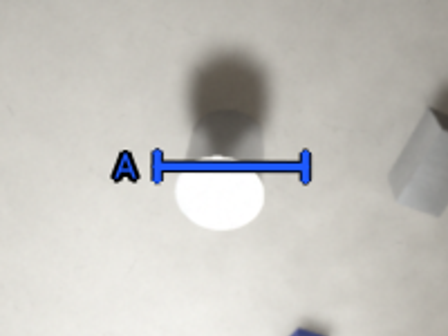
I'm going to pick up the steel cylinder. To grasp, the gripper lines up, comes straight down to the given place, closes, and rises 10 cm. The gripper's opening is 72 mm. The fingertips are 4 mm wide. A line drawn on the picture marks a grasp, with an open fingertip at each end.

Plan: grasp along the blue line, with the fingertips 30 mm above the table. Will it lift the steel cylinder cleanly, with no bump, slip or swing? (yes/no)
yes
